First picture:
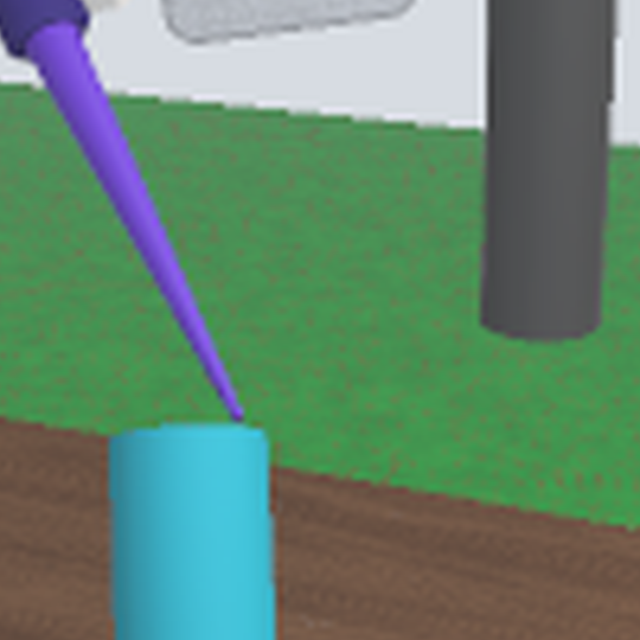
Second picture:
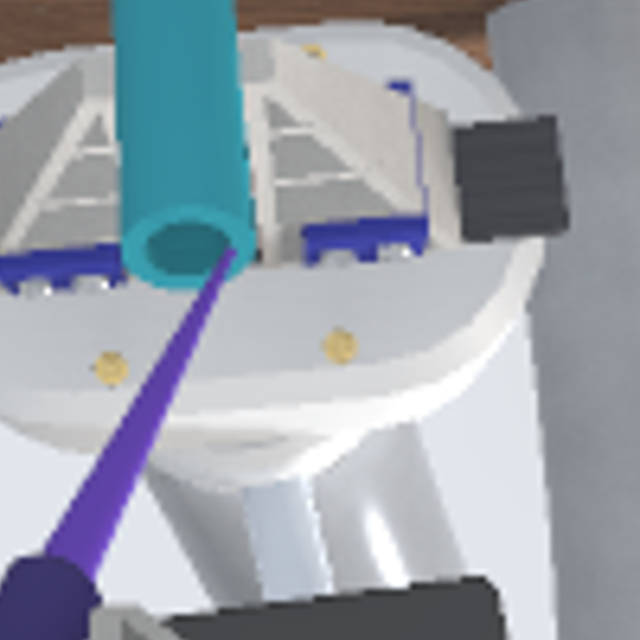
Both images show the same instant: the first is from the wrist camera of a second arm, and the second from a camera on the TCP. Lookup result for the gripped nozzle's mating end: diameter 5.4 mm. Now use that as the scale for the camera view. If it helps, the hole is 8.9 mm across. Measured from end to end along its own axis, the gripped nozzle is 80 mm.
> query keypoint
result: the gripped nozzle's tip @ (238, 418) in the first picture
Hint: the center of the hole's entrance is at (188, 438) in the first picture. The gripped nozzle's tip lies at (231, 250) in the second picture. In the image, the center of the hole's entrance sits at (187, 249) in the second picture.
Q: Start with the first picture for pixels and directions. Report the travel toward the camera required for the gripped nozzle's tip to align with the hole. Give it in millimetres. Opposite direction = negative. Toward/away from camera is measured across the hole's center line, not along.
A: 1.0

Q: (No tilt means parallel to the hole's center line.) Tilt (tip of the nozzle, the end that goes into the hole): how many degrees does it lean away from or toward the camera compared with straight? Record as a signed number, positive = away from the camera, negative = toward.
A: -10°

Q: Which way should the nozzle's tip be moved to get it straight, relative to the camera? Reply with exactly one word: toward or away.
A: away
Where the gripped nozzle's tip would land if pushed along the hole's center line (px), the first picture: (239, 438)

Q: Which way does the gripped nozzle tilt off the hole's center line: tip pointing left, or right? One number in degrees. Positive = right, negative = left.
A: 22

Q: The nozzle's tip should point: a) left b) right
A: a

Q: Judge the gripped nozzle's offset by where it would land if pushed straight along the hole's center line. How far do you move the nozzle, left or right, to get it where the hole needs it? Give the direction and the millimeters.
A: 4.5 mm left

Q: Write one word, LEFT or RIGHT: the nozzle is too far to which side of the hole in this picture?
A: RIGHT
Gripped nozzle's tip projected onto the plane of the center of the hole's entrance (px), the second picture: (230, 237)
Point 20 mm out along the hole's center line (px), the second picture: (197, 414)
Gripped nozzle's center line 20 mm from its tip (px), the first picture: (147, 233)
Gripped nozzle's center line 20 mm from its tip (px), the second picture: (157, 393)
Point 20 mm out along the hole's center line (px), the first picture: (180, 218)

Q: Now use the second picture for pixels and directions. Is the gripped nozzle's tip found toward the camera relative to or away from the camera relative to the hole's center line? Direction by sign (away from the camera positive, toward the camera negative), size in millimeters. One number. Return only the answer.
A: -1.5
